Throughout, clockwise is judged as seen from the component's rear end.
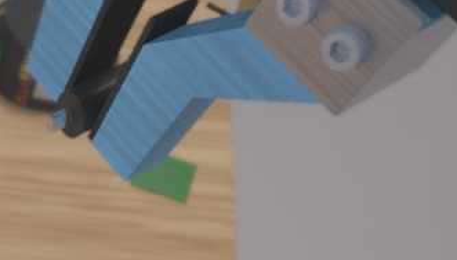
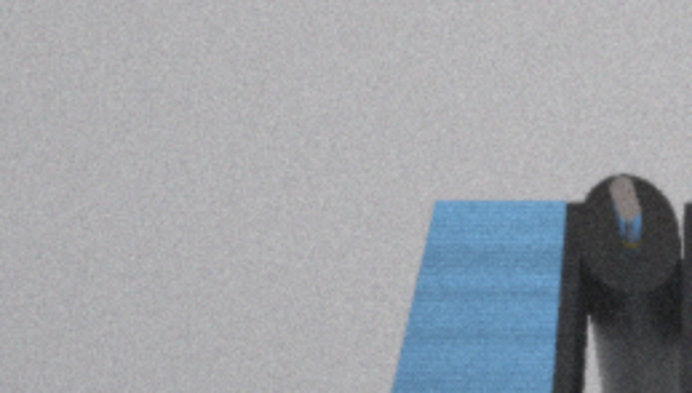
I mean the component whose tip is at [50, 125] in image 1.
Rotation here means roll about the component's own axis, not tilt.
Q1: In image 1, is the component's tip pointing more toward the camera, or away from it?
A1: toward
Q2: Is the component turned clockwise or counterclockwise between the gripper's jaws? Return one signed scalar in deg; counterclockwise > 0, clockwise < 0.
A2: -17.1
